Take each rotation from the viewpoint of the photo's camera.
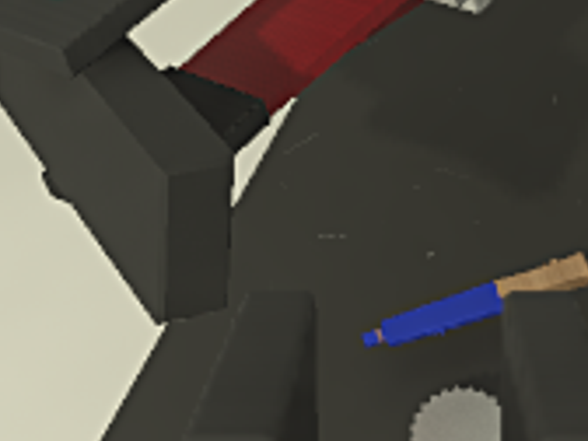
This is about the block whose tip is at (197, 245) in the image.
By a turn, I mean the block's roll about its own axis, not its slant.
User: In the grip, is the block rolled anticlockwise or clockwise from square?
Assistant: Clockwise

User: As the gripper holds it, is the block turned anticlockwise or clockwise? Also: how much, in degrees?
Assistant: Clockwise, 20.7°
